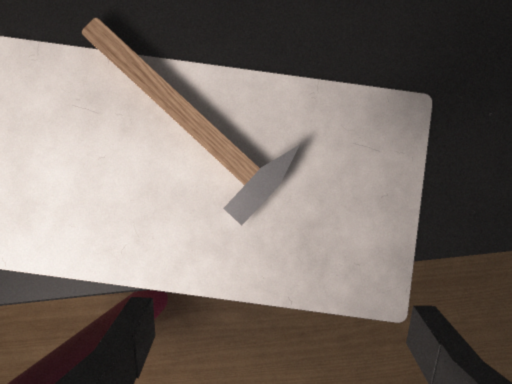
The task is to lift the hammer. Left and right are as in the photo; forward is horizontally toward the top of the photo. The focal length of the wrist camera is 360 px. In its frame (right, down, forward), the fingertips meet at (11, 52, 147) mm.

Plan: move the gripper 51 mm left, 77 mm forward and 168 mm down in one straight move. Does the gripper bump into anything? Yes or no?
Yes
